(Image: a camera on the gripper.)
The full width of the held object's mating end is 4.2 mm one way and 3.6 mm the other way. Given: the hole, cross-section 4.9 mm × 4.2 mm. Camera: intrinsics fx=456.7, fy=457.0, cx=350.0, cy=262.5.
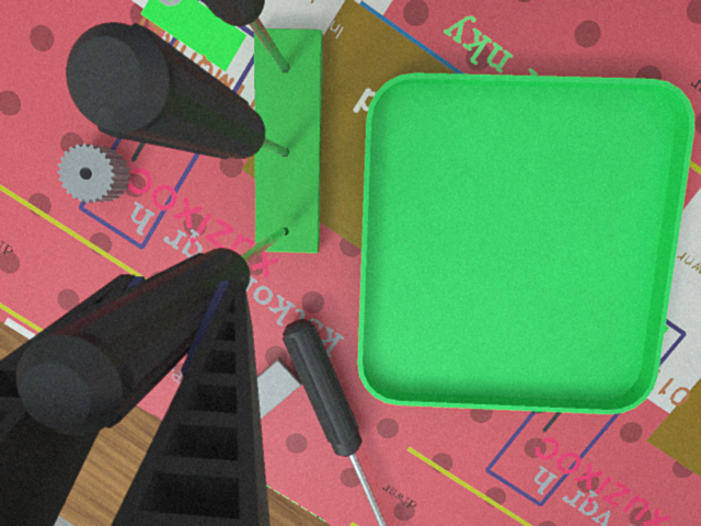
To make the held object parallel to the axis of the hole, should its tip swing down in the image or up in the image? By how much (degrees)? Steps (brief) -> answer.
Tip at (281, 232)
50 mm back along its center line: (255, 251)
If it were straight, that would be at (258, 244)
The difference has a component of 6.6 px down in the image
At about 2.6 px/mm, that's 6.6 / 2.6 = 2.5 mm
Its back end leans asin(2.5 / 50) = 3° that way, so its tip points up in the image
=> 3° down
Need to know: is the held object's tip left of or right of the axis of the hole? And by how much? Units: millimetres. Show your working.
Tip at (281, 232), hole at (284, 231)
Gap along the axis ≈ 6.4 mm
Pushed straight in, it lands at (284, 230)
Its miss has a component of 0.3 px left
Scale that way ≈ 1.98 px/mm
Offset = 0.3 / 1.98 = 0.2 mm
=> 0.2 mm left
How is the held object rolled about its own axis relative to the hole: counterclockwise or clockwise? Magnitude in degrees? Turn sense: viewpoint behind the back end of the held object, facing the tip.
Hard to tell from this view: probably between 17° clockwise and 15° counterclockwise. A closer look or another angle would help.
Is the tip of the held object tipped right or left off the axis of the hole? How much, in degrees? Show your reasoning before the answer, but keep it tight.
Tip at (281, 232)
50 mm back along its center line: (255, 251)
If it were straight, that would be at (258, 244)
The difference has a component of 3.3 px left
At about 2.6 px/mm, that's 3.3 / 2.6 = 1.3 mm
Its back end leans asin(1.3 / 50) = 1° that way, so its tip points right
=> 1° right
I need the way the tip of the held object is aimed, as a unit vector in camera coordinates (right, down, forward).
[0.06, -0.21, 0.98]
